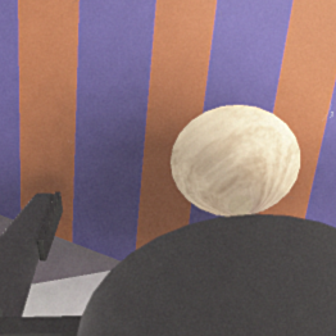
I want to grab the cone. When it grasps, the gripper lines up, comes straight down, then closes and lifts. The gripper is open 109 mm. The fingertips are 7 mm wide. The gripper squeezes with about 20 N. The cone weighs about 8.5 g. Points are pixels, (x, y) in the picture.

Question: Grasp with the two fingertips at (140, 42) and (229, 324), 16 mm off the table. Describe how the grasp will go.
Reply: The fingers miss it, and close on air.
